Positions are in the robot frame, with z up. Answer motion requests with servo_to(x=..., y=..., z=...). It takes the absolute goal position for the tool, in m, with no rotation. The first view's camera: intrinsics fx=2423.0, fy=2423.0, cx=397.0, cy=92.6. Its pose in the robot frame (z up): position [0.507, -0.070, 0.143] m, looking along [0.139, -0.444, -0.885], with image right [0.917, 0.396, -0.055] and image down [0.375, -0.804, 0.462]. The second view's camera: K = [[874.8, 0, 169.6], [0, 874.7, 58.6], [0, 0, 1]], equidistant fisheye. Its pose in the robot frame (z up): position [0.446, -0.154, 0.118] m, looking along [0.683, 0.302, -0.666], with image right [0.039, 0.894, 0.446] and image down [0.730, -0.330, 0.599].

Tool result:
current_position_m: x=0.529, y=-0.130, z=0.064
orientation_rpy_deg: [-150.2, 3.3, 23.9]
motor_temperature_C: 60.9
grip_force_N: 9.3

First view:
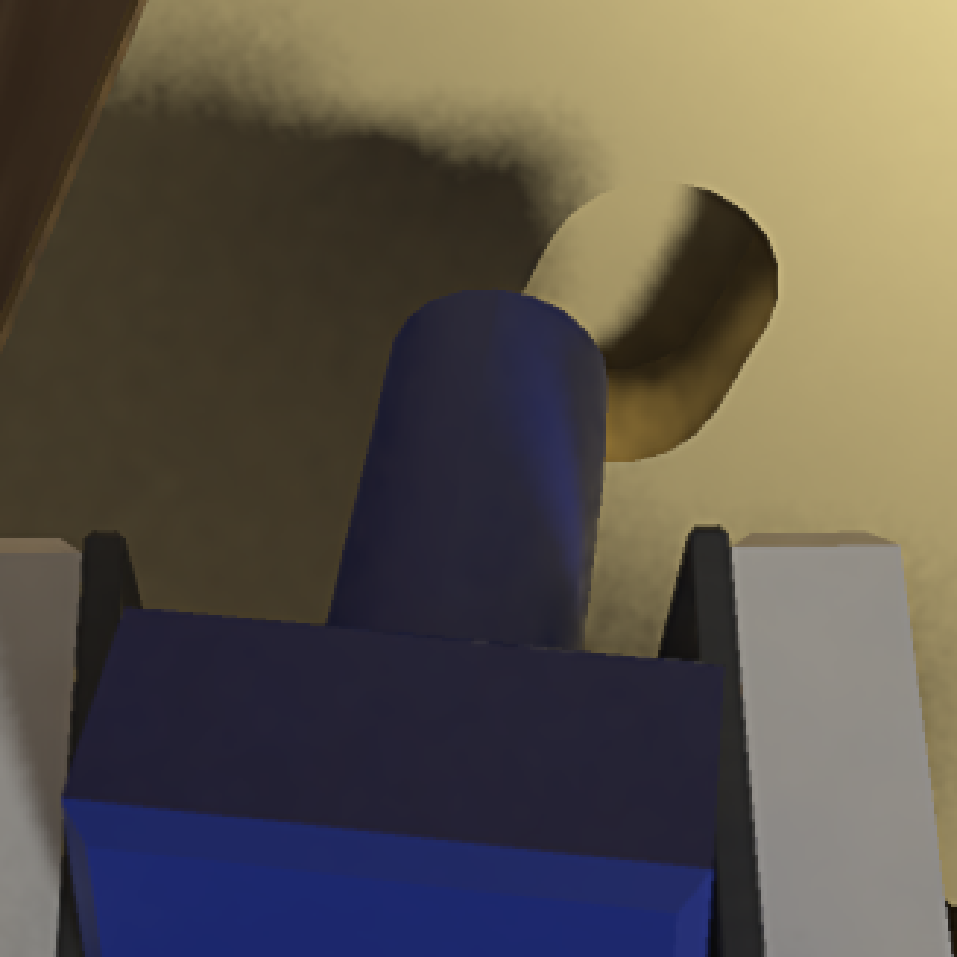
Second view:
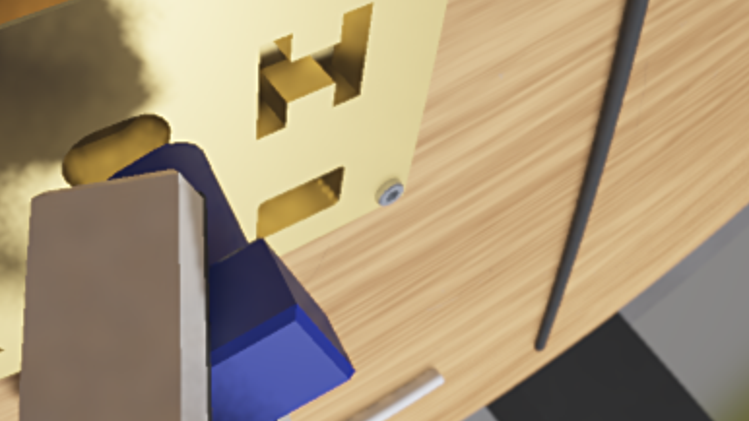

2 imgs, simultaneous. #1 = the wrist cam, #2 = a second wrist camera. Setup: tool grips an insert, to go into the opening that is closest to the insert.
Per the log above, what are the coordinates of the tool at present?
x=0.529, y=-0.130, z=0.064
